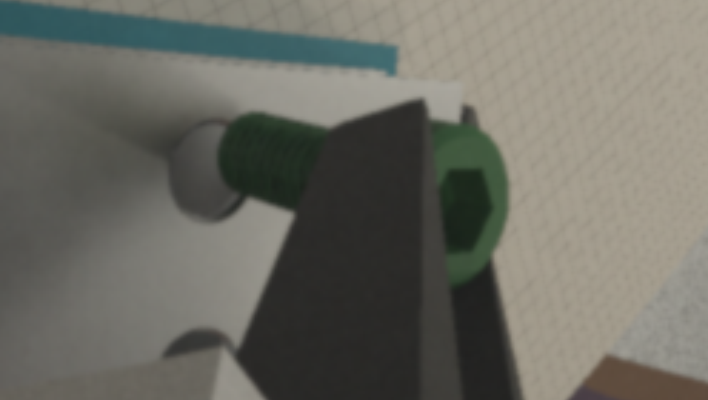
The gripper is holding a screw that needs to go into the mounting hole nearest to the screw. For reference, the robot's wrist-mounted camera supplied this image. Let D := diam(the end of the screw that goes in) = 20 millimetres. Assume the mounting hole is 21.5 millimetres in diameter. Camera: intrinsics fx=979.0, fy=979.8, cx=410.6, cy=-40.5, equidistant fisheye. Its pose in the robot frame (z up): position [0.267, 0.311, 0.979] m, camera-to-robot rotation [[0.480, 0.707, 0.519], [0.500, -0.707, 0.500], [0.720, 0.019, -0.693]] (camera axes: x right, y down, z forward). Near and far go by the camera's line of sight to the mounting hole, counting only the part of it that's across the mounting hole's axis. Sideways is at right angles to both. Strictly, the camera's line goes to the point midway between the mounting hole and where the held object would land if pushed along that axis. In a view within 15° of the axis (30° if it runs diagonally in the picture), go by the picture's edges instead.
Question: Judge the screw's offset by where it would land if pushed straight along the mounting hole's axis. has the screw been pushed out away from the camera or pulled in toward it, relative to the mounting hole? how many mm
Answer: pushed out away from the camera, 5.1 mm
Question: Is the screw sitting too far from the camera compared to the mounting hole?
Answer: Yes
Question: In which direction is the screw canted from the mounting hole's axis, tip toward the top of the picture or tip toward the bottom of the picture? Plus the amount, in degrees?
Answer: up, 1°
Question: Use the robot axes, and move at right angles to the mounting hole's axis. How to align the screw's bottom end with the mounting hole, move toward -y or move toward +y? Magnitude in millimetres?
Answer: -y, 8.0 mm
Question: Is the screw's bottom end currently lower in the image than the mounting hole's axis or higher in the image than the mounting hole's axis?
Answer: higher
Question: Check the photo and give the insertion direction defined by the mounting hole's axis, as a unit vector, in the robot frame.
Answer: [0.00, 0.00, -1.00]
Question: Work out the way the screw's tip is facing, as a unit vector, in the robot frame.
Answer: [0.03, 0.02, -1.00]
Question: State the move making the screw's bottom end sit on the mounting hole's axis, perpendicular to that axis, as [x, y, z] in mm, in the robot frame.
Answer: [-2.1, -8.0, 0.0]
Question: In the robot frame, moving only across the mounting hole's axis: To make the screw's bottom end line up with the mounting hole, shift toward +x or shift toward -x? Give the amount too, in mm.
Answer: -x, 2.1 mm
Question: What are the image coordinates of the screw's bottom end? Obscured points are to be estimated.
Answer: [251, 153]
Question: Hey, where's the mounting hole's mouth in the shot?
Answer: [214, 171]
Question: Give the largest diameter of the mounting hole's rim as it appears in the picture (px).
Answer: 94 px
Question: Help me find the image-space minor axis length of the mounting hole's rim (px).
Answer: 76 px
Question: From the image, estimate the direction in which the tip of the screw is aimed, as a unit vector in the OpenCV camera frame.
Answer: [-0.69, -0.01, 0.72]
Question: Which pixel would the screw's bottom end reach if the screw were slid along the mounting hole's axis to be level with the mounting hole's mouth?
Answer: [239, 149]
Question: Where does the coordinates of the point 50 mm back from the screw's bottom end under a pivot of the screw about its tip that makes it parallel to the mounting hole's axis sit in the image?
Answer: [411, 196]
